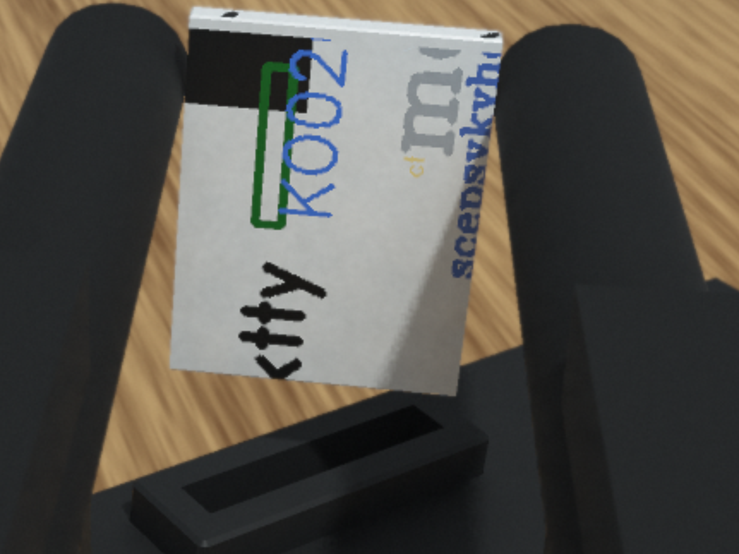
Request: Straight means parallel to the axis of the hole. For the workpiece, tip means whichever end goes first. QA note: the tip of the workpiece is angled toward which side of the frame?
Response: Right

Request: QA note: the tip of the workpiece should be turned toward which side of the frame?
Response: Left

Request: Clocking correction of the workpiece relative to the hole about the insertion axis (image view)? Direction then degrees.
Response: CCW 41.0 deg

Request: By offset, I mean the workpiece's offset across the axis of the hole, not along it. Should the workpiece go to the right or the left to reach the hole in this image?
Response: The right

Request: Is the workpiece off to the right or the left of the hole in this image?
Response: The left

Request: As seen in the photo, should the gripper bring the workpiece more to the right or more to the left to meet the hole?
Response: It should bring it more to the right.

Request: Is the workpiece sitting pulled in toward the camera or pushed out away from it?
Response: Pulled in toward the camera, 1.2 mm.
